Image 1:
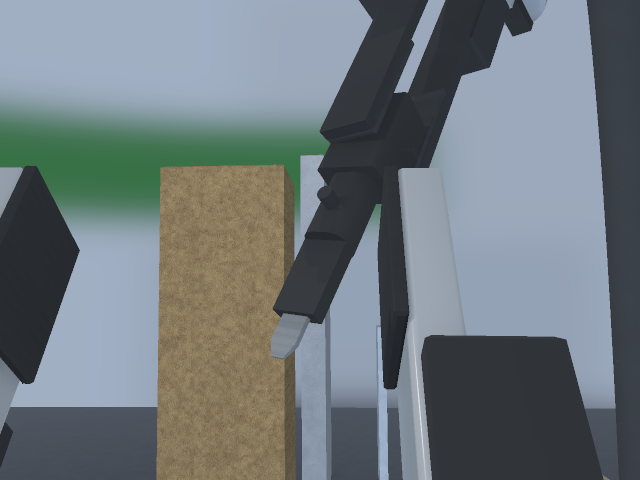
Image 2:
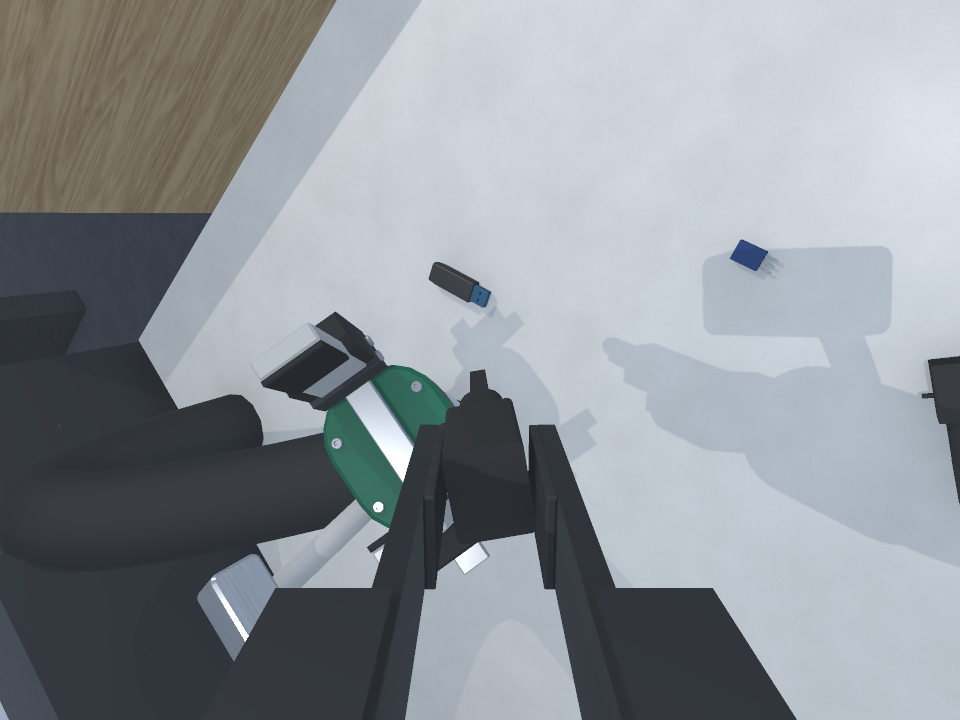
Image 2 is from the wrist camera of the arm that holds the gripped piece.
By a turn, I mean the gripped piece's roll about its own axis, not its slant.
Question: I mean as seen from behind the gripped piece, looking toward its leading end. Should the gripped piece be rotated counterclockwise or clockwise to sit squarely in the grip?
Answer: Clockwise

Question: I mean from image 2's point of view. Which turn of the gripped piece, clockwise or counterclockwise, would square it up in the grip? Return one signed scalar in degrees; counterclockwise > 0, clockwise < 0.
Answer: -10

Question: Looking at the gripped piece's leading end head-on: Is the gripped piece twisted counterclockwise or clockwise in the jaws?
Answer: Clockwise

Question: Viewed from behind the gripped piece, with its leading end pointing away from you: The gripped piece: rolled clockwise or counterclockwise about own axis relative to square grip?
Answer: Counterclockwise
